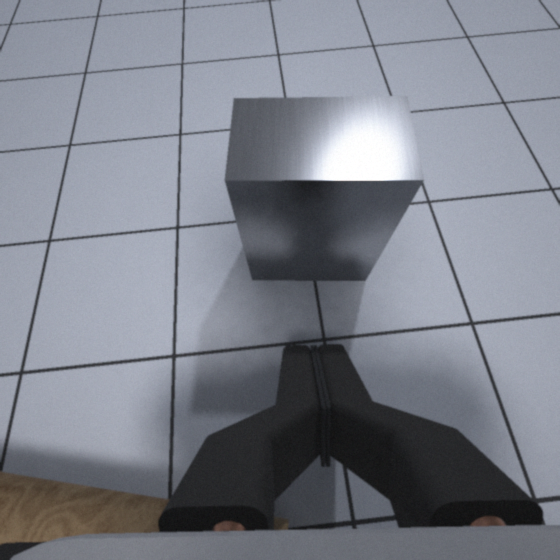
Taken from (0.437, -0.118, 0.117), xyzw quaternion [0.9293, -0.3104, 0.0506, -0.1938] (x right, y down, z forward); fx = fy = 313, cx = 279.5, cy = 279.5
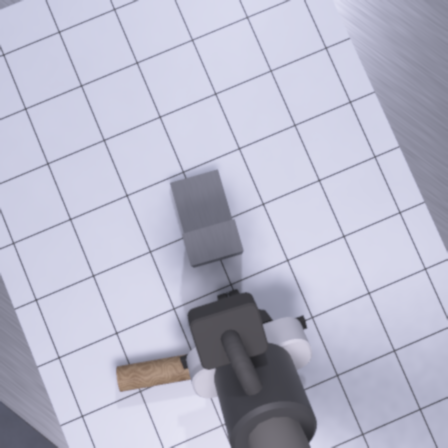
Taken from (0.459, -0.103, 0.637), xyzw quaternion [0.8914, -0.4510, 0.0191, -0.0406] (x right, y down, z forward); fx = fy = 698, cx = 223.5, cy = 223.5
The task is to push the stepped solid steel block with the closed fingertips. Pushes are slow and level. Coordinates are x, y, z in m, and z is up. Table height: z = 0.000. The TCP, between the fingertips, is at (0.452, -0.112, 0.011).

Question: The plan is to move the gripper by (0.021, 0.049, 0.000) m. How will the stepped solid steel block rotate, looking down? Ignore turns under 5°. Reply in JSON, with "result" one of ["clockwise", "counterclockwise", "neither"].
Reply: {"result": "clockwise"}

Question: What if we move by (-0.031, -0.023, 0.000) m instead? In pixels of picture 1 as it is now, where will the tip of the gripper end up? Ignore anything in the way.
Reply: (280, 505)

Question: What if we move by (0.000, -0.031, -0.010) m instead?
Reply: (372, 452)

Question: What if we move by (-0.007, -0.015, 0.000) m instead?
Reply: (326, 425)

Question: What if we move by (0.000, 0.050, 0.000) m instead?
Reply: (230, 259)

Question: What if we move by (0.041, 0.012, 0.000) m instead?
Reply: (380, 273)
